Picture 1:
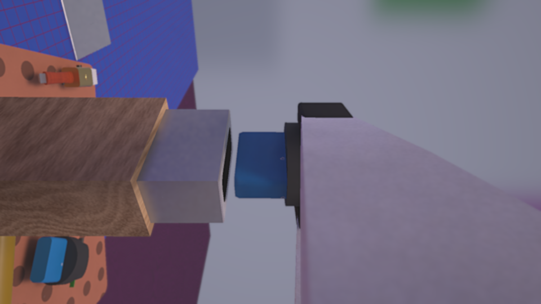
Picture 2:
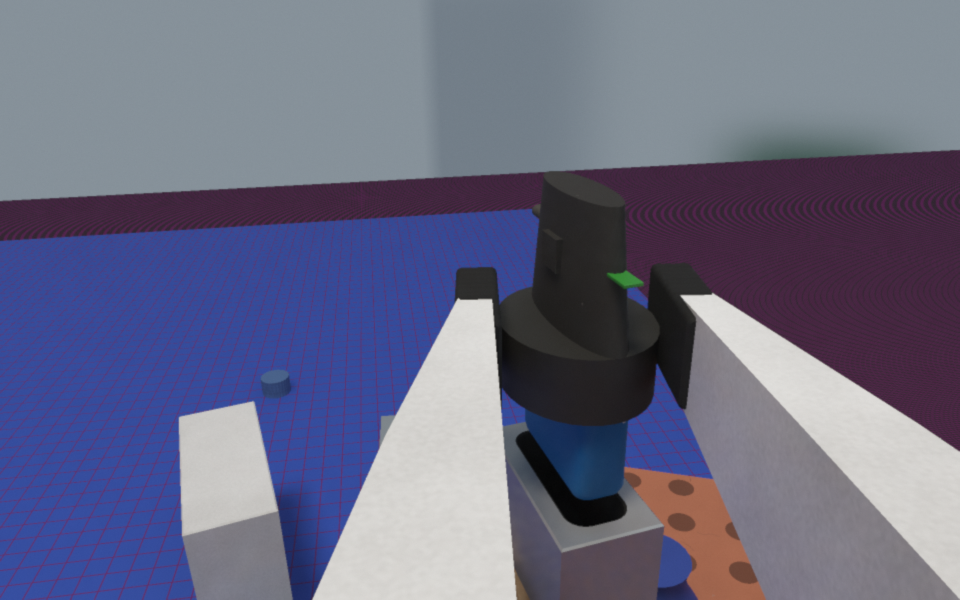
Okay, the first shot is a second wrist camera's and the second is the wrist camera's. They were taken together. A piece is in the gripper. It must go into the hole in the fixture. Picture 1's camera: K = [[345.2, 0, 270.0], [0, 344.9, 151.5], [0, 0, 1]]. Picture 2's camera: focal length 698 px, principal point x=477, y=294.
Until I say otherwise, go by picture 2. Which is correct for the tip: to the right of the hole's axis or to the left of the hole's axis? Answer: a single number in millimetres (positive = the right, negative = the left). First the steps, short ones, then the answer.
Tip at x=570, y=454, hole at x=567, y=471
Gap along the axis ≈ 3.7 mm
Pushed straight in, it lands at x=569, y=468
Its miss has a component of 2.3 px to the right
Scale that way ≈ 4.89 px/mm
Offset = 2.3 / 4.89 = 0.5 mm
Answer: 0.5

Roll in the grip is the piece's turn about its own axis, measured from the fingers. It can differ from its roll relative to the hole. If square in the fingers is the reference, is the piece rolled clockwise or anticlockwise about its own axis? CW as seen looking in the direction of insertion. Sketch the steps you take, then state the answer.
Across its tip, its midline runs from x=548, y=458 to x=591, y=449
Square in the fingers, that would run from x=546, y=454 to x=593, y=453
So it's rolled about 17° anticlockwise
Answer: Anticlockwise

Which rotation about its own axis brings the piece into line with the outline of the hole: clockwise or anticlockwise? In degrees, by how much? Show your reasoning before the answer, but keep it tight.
Across its tip, its midline runs from x=548, y=458 to x=591, y=449
Matched to the hole, that would run from x=548, y=458 to x=591, y=449
So it's rolled about 0°
Answer: 0°
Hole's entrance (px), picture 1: x=227, y=162
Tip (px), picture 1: x=237, y=163
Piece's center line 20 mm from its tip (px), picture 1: x=290, y=163
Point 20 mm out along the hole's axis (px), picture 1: x=280, y=162
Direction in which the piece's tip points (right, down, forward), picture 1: [-1.00, 0.00, -0.01]
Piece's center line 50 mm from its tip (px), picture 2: x=579, y=219
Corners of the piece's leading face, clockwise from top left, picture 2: x=523, y=422, x=563, y=414, x=625, y=491, x=578, y=502
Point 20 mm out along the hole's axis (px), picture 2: x=570, y=386
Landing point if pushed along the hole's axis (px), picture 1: x=227, y=163
